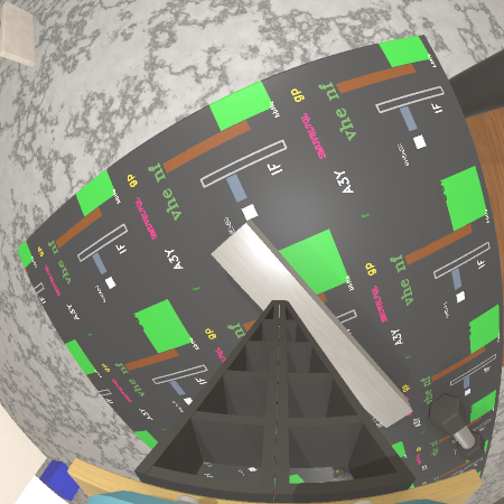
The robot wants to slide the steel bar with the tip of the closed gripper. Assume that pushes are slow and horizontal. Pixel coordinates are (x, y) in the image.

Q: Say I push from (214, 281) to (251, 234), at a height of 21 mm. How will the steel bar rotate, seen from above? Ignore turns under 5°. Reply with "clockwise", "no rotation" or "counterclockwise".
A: clockwise
